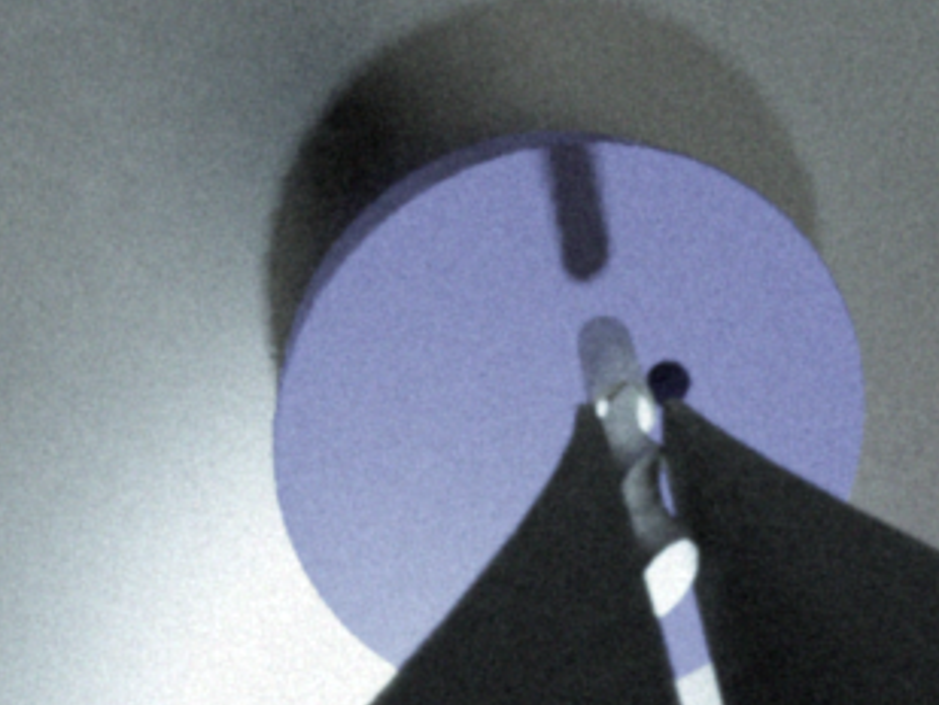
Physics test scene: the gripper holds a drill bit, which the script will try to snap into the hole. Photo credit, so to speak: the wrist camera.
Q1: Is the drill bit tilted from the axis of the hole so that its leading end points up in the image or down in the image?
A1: up

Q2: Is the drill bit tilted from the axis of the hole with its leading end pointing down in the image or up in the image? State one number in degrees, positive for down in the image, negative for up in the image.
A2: -2

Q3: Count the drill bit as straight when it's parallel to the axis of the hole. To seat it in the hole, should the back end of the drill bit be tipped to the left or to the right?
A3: right

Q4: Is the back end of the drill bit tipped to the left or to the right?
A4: left

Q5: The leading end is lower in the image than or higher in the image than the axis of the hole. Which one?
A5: higher

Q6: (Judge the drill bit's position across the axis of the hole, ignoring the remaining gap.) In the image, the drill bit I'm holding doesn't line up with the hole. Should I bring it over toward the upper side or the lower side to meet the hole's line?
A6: lower

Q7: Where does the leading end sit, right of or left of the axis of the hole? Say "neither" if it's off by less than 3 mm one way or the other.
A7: left

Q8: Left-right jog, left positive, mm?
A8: -13.0 mm
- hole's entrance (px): [667, 383]
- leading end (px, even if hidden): [603, 340]
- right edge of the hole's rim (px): [690, 382]
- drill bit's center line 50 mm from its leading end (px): [642, 491]
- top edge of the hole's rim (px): [667, 359]
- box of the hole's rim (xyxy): [643, 359, 690, 407]
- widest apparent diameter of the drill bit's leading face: 43 px
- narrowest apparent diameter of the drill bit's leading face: 41 px
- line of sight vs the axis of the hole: 25°
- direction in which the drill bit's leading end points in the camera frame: [-0.04, -0.35, 0.94]
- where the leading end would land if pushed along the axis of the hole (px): [587, 323]
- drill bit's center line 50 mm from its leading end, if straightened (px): [729, 469]
